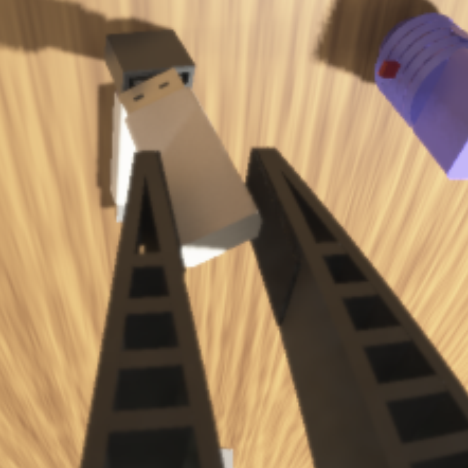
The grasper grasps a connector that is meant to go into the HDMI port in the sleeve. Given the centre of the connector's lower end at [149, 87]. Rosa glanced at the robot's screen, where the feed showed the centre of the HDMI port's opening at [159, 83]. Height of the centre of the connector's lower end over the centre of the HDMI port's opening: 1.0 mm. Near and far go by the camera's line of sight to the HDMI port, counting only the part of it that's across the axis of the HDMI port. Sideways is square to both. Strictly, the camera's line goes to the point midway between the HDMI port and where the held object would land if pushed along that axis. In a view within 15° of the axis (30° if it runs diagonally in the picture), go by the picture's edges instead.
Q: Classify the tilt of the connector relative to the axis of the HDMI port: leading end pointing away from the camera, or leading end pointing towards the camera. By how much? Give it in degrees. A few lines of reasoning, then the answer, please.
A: Leading end at [149, 87]
30 mm back along its center line: [192, 177]
If it were straight, that would be at [192, 177]
The difference has a component of 0.0 px towards the camera
At about 3.36 px/mm, that's 0.0 / 3.36 = 0.0 mm
Its rear end leans asin(0.0 / 30) = 0° that way
Answer: 0°
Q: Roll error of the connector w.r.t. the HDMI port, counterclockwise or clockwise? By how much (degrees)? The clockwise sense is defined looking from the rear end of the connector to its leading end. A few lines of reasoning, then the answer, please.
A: Across its leading end, its midline runs from [121, 100] to [176, 73]
Matched to the HDMI port, that would run from [119, 90] to [178, 84]
So it's rolled about 26° counterclockwise
Answer: Counterclockwise, 26°
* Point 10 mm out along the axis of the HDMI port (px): [172, 109]
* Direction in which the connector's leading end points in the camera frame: [-0.22, -0.73, 0.65]
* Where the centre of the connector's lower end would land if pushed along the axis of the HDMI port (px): [148, 84]
